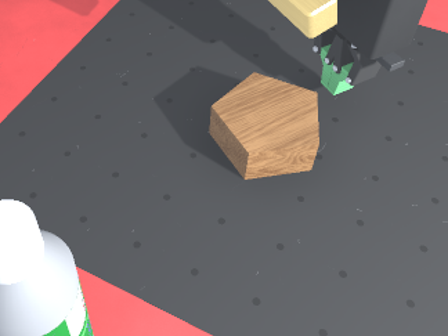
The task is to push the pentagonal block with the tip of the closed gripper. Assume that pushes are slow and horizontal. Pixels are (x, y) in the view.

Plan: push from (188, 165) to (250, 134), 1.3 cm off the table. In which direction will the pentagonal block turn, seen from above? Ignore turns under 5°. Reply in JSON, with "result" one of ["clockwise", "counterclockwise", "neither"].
{"result": "neither"}

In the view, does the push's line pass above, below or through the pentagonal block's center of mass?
Through it

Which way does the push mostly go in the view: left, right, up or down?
right
